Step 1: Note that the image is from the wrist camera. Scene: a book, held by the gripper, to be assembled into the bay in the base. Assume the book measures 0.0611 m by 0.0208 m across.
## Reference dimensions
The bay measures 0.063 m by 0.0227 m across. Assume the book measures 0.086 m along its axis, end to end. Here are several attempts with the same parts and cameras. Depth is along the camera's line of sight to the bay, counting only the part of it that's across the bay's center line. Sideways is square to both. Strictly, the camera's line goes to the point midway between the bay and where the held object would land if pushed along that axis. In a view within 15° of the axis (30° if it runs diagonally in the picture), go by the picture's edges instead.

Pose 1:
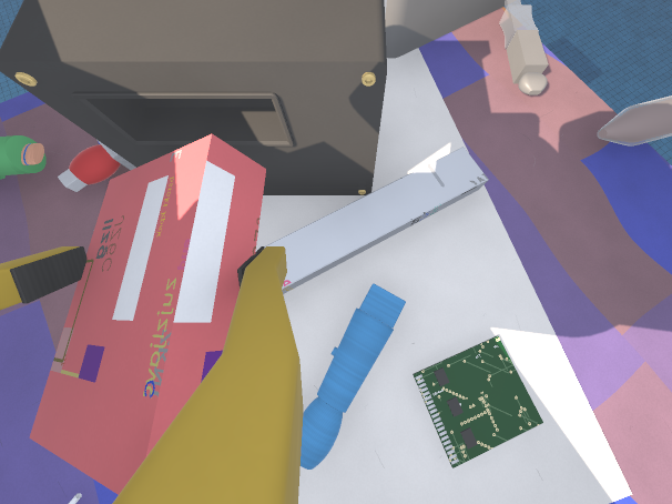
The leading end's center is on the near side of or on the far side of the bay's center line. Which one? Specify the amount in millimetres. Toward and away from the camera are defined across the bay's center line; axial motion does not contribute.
4.1 mm to the far side
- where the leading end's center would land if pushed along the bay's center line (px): [193, 129]

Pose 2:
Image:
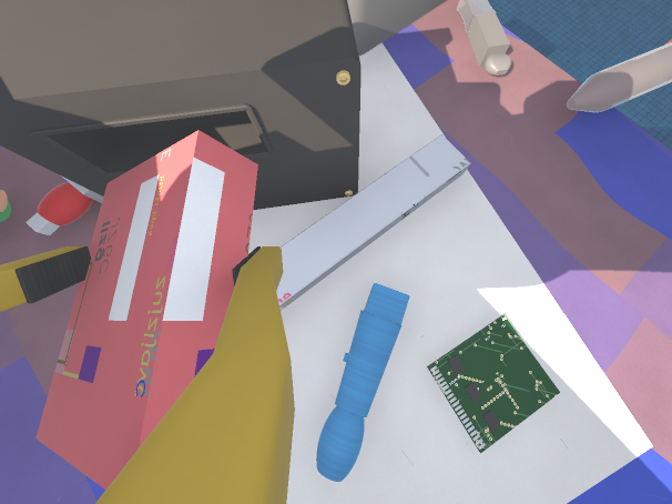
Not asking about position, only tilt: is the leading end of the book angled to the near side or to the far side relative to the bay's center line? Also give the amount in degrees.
5° to the near side
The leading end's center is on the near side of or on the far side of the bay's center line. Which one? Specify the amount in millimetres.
3.2 mm to the far side
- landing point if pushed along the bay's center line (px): [178, 154]

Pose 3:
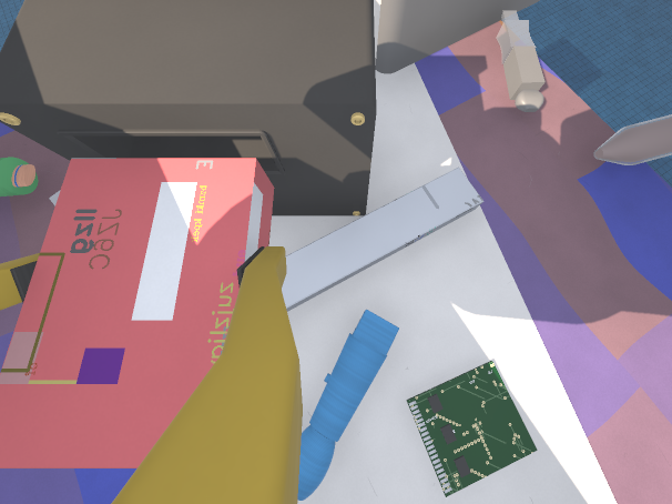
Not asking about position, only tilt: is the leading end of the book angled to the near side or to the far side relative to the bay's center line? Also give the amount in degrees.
0°
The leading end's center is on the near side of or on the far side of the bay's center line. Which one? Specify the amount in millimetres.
0.3 mm to the far side
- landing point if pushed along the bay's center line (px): [186, 158]

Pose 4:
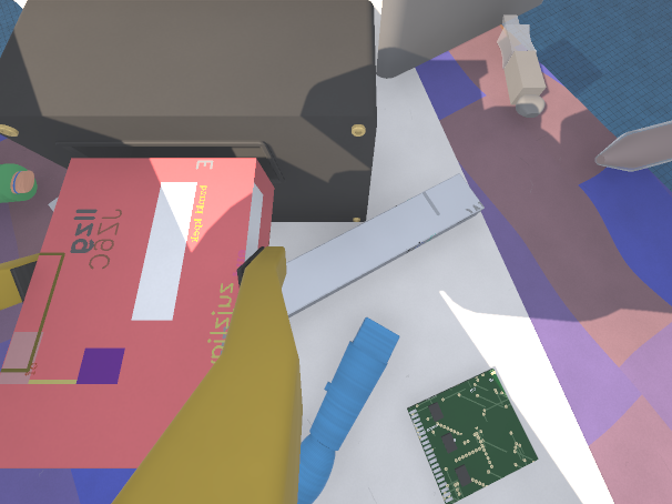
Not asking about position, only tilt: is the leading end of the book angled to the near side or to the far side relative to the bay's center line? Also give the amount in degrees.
0°
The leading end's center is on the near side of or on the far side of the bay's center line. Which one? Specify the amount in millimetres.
0.0 mm
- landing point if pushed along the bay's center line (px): [184, 166]
